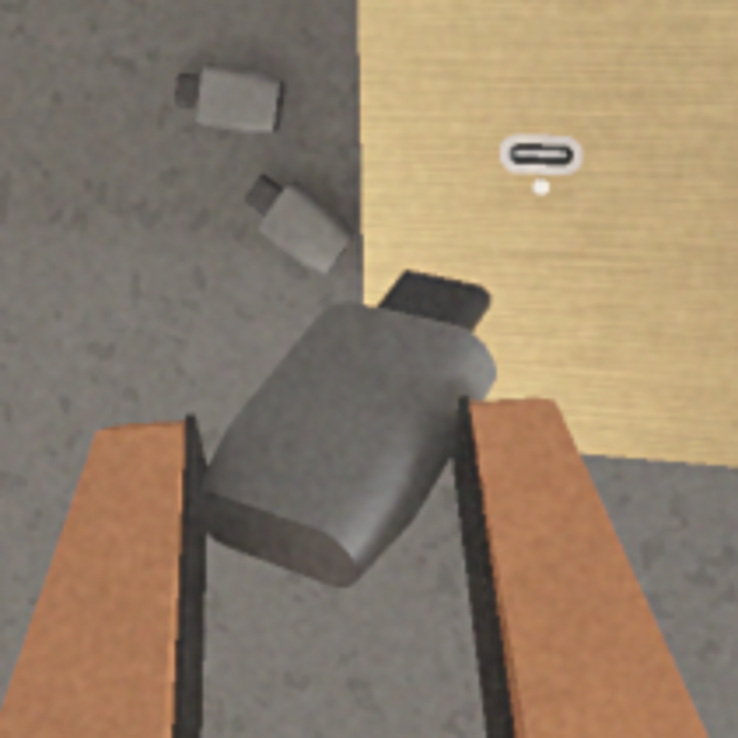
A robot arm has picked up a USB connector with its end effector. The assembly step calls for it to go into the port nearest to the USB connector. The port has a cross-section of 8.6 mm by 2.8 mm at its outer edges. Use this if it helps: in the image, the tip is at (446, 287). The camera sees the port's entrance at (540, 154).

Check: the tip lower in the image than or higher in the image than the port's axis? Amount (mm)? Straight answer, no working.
Lower, 2 mm

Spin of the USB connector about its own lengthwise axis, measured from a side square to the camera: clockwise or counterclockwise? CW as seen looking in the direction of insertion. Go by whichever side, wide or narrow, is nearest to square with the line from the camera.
Counterclockwise

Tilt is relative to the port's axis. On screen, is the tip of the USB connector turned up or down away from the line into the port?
up

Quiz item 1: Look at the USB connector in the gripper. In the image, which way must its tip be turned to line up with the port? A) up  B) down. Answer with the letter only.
B

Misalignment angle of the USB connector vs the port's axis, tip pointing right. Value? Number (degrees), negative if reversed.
14.6

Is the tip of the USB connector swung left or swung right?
It's swung right.

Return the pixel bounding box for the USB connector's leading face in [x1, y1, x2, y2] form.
[401, 268, 493, 306]

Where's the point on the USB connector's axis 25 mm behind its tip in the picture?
(285, 517)

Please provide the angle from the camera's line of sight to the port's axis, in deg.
10.9°

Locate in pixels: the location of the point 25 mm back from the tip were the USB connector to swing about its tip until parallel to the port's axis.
(367, 395)

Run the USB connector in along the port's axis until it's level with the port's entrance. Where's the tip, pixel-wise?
(532, 169)
